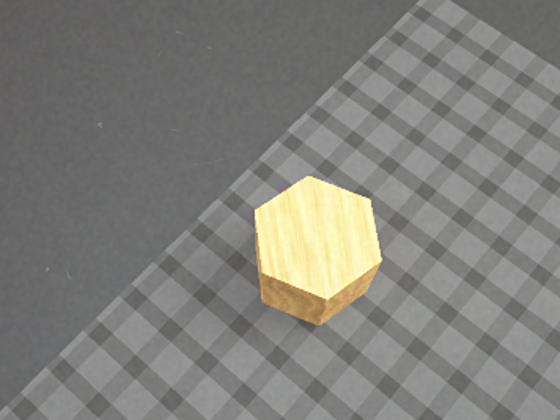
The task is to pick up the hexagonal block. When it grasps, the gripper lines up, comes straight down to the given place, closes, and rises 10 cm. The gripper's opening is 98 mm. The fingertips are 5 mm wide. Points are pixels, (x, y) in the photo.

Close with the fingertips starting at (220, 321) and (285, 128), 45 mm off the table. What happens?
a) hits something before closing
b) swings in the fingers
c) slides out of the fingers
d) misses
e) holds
d
